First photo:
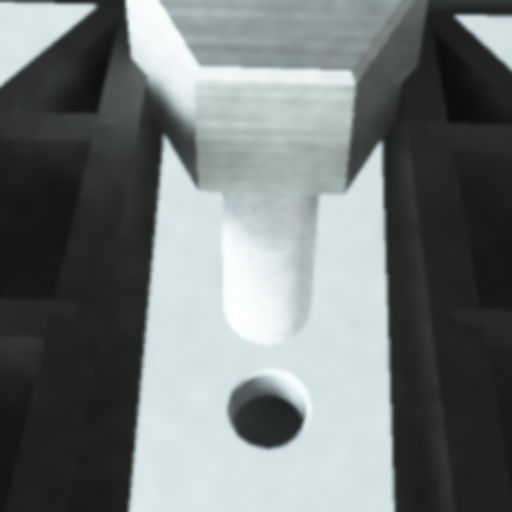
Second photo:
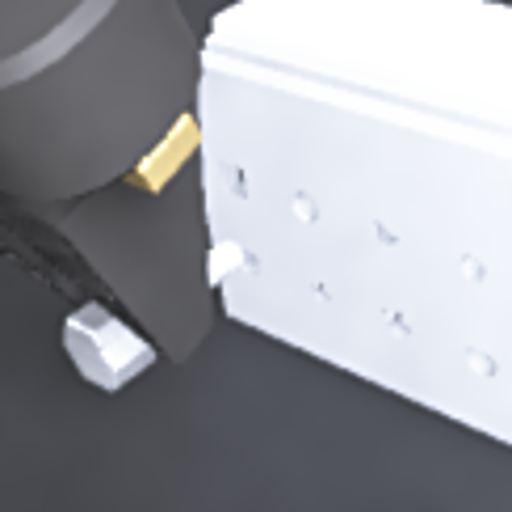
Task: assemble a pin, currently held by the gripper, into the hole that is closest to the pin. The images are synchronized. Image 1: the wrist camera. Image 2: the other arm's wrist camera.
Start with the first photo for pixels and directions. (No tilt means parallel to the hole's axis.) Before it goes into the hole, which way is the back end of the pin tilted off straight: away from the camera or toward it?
The back end is tilted 1.9° away from the camera.

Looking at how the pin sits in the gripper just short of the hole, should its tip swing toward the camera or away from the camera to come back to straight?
Its tip should swing 1.9° away from the camera.

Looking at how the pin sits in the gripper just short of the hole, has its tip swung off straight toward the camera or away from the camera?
Its tip has swung 1.9° toward the camera.

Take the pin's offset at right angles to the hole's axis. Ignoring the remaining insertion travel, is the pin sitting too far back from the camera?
No.

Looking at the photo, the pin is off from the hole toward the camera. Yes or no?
Yes

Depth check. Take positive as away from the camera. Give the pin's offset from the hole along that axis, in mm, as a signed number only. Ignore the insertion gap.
-1
